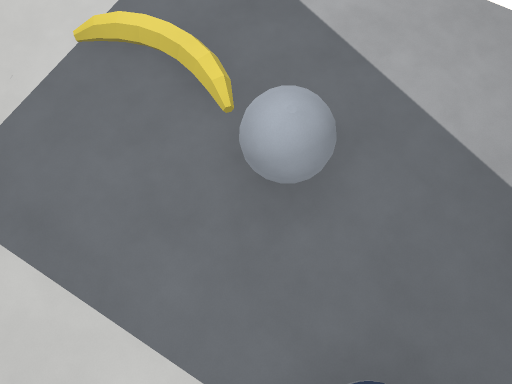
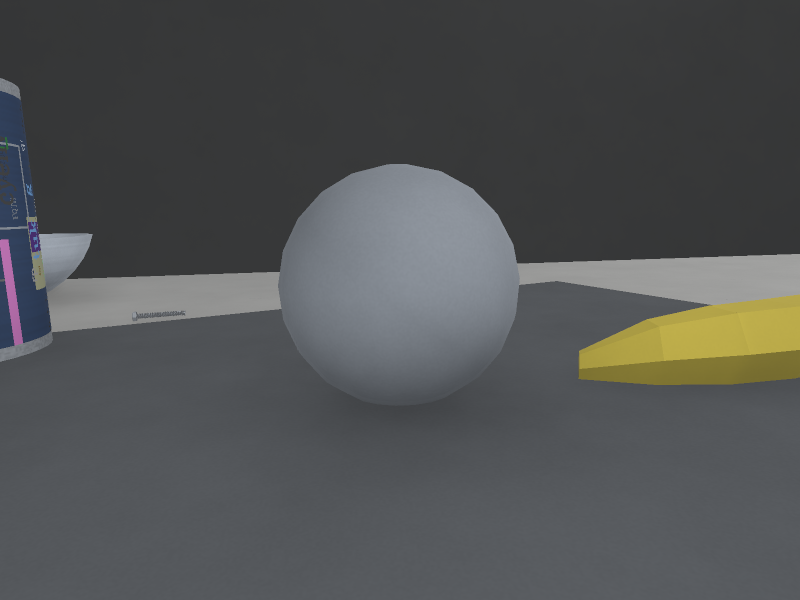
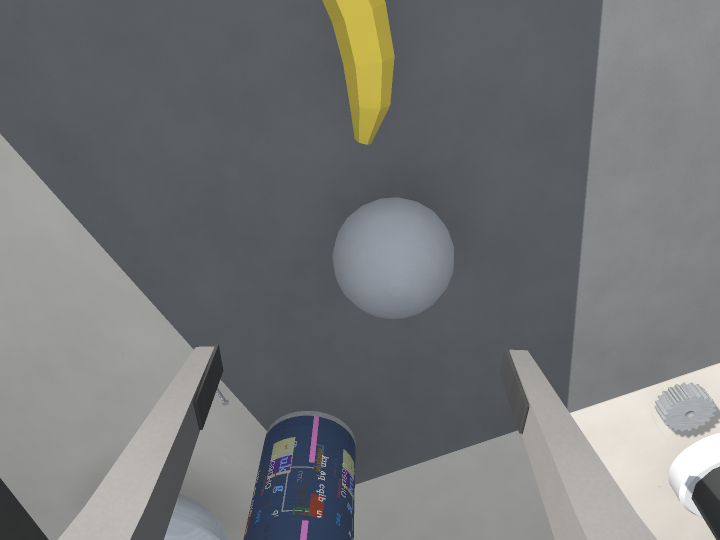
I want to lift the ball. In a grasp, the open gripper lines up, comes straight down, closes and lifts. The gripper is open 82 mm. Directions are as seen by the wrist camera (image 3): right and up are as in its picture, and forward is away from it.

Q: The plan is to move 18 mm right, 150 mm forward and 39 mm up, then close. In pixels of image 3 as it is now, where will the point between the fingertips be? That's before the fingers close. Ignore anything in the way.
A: (390, 248)

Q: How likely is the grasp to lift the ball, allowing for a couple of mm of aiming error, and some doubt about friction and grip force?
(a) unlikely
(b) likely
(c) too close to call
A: b

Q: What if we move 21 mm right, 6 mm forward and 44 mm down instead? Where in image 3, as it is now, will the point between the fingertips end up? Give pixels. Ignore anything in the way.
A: (430, 501)

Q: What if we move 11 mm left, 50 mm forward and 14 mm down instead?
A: (331, 372)

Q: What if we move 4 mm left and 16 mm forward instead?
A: (348, 350)

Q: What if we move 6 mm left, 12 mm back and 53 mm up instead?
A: (339, 169)
